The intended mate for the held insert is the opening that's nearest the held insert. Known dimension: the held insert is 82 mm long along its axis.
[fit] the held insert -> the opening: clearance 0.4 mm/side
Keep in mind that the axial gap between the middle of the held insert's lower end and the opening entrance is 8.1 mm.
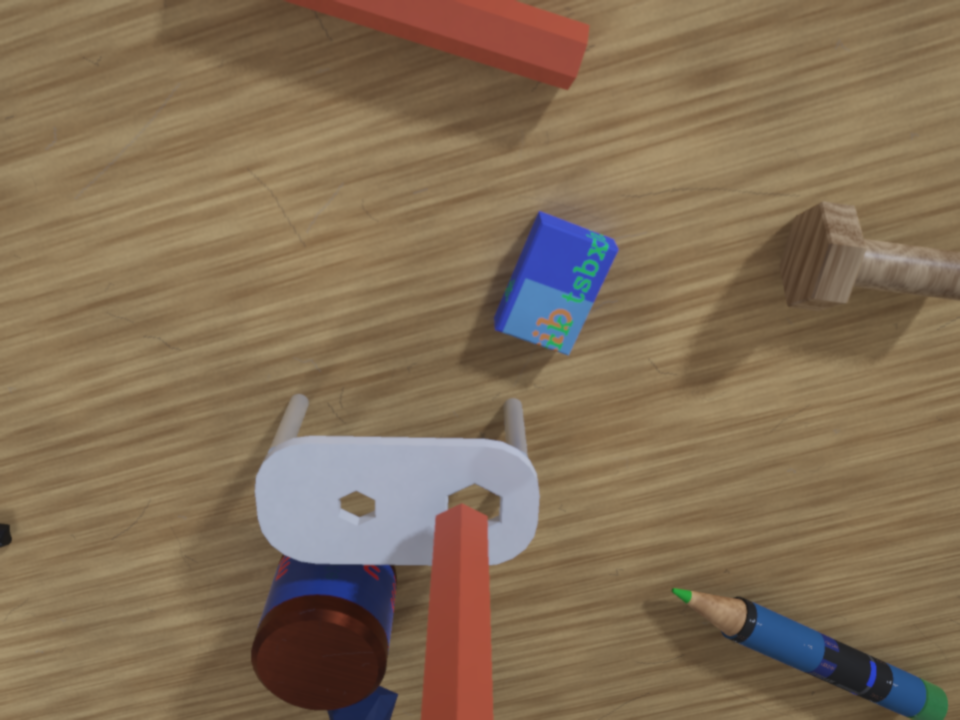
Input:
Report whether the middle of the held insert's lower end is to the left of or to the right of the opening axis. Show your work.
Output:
Tip at [461, 528], opening at [473, 510]
Gap along the axis ≈ 8.1 mm
Pushed straight in, it lands at [461, 508]
Its miss has a component of 12.3 px to the left
Scale that way ≈ 4.1 px/mm
Offset = 12.3 / 4.1 = 3.0 mm
Final answer: Left

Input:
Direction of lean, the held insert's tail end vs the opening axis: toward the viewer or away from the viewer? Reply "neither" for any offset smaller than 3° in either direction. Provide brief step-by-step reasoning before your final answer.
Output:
If it were straight, the held insert would be seen about 37° from end-on
It's seen about 35° from end-on
Its tail end leans 37 - 35 = 2° toward the viewer, so its tip points away from the viewer
Final answer: neither

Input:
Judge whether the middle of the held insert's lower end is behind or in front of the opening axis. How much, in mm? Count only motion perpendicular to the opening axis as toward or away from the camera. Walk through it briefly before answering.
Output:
Tip at [461, 528], opening at [473, 510]
Gap along the axis ≈ 8.1 mm
Pushed straight in, it lands at [461, 508]
Its miss has a component of 2.1 px toward the viewer
Scale that way ≈ 3.39 px/mm
Offset = 2.1 / 3.39 = 0.6 mm
Final answer: In front, 0.6 mm

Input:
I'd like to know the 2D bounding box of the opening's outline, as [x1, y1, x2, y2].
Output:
[447, 486, 500, 533]

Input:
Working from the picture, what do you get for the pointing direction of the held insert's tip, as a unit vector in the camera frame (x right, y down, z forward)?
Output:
[-0.01, -0.40, 0.92]

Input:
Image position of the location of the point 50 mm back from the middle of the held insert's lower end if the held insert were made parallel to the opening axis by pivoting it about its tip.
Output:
[457, 698]
